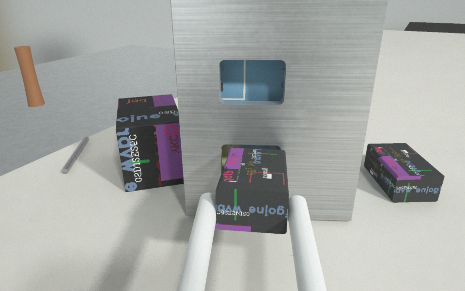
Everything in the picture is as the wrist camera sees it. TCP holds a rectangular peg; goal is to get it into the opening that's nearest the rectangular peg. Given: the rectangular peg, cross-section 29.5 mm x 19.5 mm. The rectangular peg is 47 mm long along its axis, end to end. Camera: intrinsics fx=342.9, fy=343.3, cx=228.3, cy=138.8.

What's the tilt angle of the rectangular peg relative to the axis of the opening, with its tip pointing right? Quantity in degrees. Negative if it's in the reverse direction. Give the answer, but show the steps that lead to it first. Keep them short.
Tip at (257, 165)
30 mm back along its center line: (253, 191)
If it were straight, that would be at (257, 197)
The difference has a component of 3.5 px left
At about 2.19 px/mm, that's 3.5 / 2.19 = 1.6 mm
Its back end leans asin(1.6 / 30) = 3° that way, so its tip points right
Answer: 3
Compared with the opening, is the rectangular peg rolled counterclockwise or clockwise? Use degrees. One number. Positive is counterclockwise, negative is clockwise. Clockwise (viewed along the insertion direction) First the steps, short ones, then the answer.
Across its tip, its midline runs from (229, 164) to (284, 167)
Matched to the opening, that would run from (229, 164) to (284, 167)
So it's rolled about 0°
Answer: 0
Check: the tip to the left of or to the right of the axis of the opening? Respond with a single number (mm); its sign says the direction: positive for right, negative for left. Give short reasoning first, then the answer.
Tip at (257, 165), opening at (250, 163)
Gap along the axis ≈ 4.5 mm
Pushed straight in, it lands at (256, 162)
Its miss has a component of 6.4 px right
Scale that way ≈ 1.82 px/mm
Offset = 6.4 / 1.82 = 3.5 mm
Answer: 3.5
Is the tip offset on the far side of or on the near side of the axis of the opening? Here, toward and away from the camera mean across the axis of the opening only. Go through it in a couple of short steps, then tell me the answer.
Tip at (257, 165), opening at (250, 163)
Gap along the axis ≈ 4.5 mm
Pushed straight in, it lands at (256, 162)
Its miss has a component of 1.7 px to the near side
Scale that way ≈ 1.6 px/mm
Offset = 1.7 / 1.6 = 1.1 mm
Answer: near side
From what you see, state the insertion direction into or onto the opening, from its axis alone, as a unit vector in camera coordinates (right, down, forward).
[0.07, -0.41, 0.91]
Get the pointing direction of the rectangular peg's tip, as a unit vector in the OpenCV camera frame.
[0.13, -0.32, 0.94]
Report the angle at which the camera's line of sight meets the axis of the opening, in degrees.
28°
